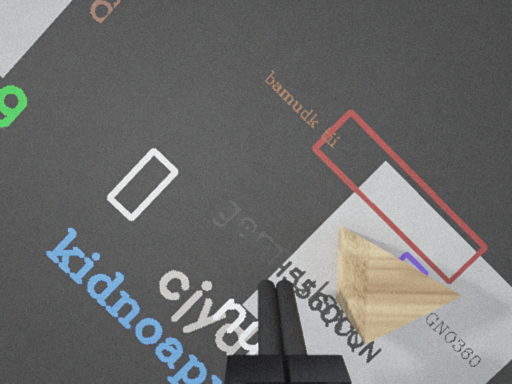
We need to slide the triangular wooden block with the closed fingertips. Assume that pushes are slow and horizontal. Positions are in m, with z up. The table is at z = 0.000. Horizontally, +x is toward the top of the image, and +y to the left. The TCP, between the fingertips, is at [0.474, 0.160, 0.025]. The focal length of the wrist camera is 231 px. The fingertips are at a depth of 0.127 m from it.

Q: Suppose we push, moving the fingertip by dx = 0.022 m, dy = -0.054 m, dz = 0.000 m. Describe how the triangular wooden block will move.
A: It slides, and turns clockwise by about 40° (seen from above).

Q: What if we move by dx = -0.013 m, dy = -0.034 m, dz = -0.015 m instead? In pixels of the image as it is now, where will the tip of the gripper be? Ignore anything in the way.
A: [328, 296]

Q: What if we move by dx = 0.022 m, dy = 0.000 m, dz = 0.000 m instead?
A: [275, 247]

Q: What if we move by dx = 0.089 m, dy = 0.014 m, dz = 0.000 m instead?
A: [249, 121]

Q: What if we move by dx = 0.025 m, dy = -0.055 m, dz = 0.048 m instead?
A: [452, 280]
